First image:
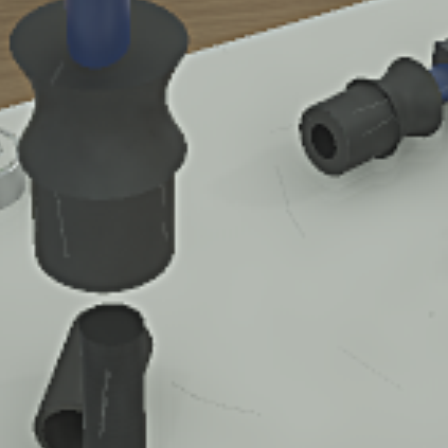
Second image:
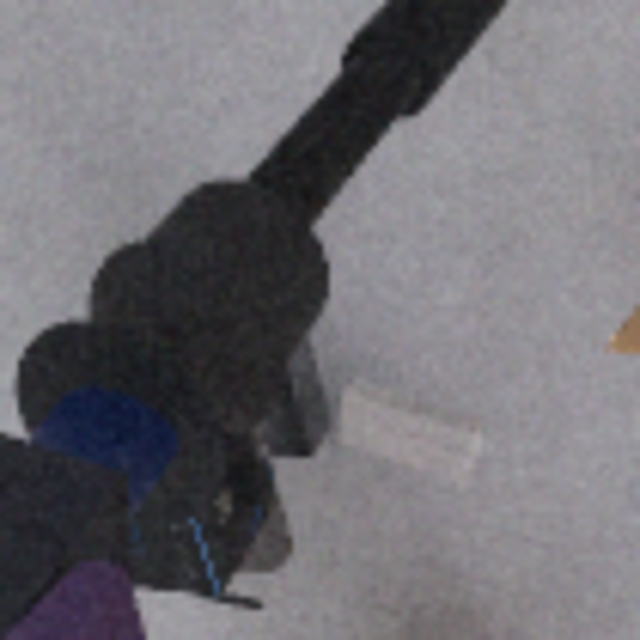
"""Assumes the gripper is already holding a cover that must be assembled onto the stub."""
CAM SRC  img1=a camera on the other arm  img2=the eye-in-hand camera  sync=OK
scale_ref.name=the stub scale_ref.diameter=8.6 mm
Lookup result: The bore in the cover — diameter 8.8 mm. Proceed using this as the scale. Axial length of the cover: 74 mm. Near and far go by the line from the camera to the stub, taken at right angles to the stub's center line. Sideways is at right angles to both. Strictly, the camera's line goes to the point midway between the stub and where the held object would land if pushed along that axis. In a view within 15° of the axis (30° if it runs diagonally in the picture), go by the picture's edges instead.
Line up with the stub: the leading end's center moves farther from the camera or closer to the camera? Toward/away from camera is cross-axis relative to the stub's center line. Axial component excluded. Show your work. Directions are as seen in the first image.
The first image: leading end at (104, 249), stub at (111, 324)
The second image: leading end at (248, 260), stub at (268, 215)
Let g be the gap along the axis, d the offset away from the first image's camera, and s the offset to the right in the first image
s ≈ -0.7 mm
In the first image it looks 9.4 mm out along the axis: 0.76 g + 0.65 d = 9.4
In the second image it looks 4.7 mm out along the axis: 0.6 g - 0.51 d + 0.62 s = 4.7
Solving: g = 10.5 mm, d = 2.2 mm
Answer: Closer

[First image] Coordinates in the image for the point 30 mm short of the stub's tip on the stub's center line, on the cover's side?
(107, 128)

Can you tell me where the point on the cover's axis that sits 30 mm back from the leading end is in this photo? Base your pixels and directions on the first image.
(99, 40)

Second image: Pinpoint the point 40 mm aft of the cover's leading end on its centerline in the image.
(67, 492)

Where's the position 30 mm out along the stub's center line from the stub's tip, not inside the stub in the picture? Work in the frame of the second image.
(146, 365)

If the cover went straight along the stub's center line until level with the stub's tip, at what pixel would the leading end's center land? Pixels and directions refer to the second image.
(287, 212)

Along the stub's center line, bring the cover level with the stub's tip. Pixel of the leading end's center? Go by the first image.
(106, 313)

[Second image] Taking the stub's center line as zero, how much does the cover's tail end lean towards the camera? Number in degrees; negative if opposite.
0

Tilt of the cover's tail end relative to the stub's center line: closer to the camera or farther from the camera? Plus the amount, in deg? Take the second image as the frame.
0 deg
